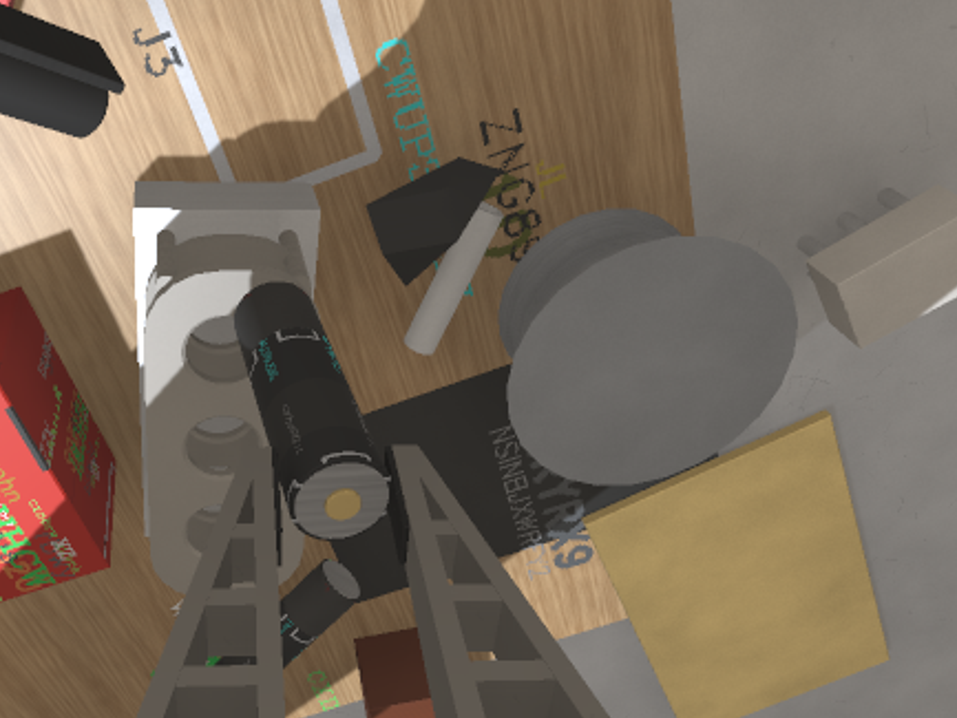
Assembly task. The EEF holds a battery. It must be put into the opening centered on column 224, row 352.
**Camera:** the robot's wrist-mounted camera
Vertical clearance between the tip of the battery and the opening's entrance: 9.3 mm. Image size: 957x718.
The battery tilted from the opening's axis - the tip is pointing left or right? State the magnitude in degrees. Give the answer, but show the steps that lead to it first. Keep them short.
Tip at (273, 317)
50 mm back along its center line: (322, 449)
If it were straight, that would be at (300, 449)
The difference has a component of 21.8 px right
At about 5.5 px/mm, that's 21.8 / 5.5 = 4.0 mm
Its tail end leans asin(4.0 / 50) = 5° that way, so its tip points left
Final answer: left, 5°
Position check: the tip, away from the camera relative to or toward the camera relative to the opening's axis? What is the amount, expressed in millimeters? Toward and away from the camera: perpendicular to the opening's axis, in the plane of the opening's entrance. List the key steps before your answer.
Tip at (273, 317), opening at (224, 352)
Gap along the axis ≈ 9.3 mm
Pushed straight in, it lands at (269, 298)
Its miss has a component of 47.2 px toward the camera
Scale that way ≈ 3.72 px/mm
Offset = 47.2 / 3.72 = 12.7 mm
Final answer: toward, 12.7 mm
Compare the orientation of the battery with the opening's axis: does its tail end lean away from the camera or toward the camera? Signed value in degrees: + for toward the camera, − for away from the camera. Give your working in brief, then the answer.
Tip at (273, 317)
50 mm back along its center line: (322, 449)
If it were straight, that would be at (300, 449)
The difference has a component of 4.4 px away from the camera
At about 4.39 px/mm, that's 4.4 / 4.39 = 1.0 mm
Its tail end leans asin(1.0 / 50) = 1° that way, so its tip points toward the camera
Final answer: -1
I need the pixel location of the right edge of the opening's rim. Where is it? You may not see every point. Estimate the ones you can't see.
(263, 346)
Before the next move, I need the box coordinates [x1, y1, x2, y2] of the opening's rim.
[185, 318, 263, 385]
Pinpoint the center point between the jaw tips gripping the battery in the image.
(330, 464)
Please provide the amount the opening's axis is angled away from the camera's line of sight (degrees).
31°
